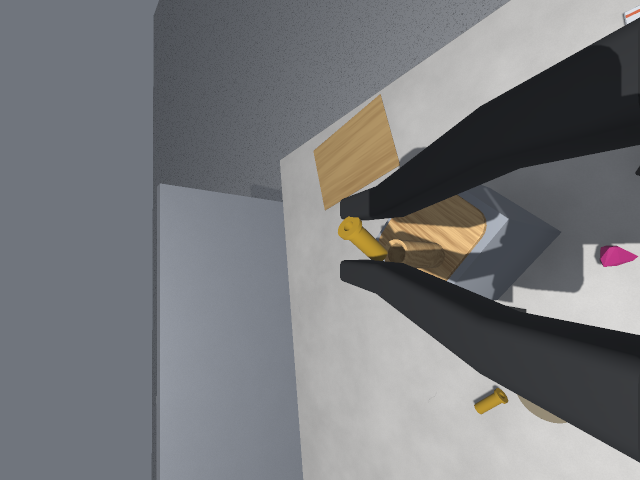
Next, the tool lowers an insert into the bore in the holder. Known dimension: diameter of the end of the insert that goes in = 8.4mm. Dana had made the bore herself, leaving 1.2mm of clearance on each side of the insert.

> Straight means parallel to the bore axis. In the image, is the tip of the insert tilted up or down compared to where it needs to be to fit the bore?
down
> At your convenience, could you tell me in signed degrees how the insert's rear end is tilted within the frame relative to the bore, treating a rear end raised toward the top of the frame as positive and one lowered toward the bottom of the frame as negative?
+29°
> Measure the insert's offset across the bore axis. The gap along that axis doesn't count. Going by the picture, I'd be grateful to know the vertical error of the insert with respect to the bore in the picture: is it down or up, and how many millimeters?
Down, 0.8 mm
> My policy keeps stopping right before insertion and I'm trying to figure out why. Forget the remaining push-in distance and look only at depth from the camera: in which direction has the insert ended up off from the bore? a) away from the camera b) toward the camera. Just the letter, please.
b
